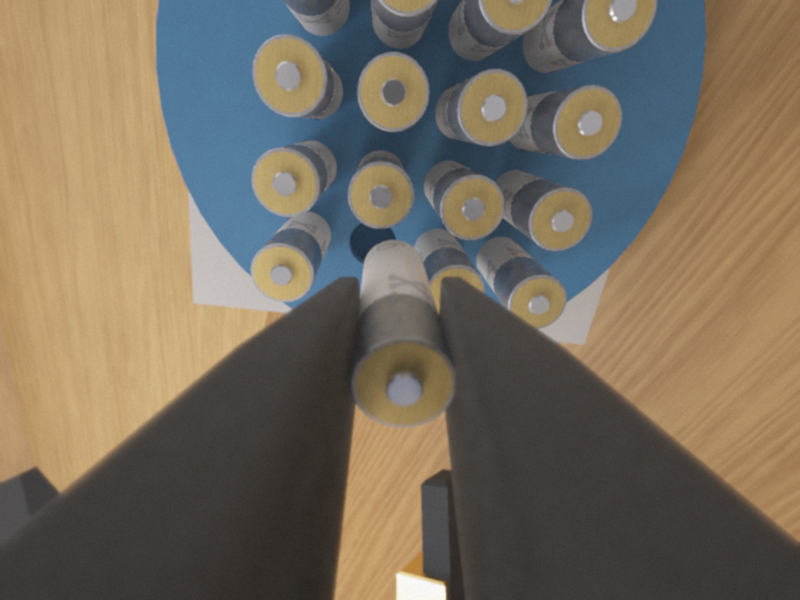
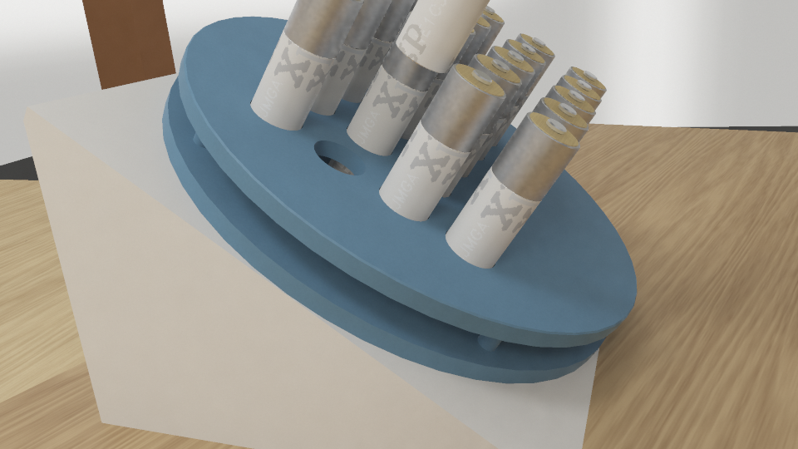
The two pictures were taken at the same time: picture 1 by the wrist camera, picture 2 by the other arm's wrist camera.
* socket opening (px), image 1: (372, 243)
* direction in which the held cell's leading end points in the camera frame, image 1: [-0.04, -0.38, 0.92]
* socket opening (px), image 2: (340, 157)
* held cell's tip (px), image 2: (421, 57)
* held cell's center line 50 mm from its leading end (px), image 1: (404, 386)
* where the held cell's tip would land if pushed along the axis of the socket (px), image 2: (360, 165)
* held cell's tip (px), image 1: (393, 268)
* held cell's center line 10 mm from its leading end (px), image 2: (442, 20)
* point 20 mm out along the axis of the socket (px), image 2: (375, 92)

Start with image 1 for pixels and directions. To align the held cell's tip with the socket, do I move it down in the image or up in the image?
down
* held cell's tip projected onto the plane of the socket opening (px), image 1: (390, 235)
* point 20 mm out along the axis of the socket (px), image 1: (371, 262)

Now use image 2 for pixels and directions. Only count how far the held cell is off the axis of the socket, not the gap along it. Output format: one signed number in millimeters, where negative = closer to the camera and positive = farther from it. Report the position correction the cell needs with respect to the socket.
-1.9
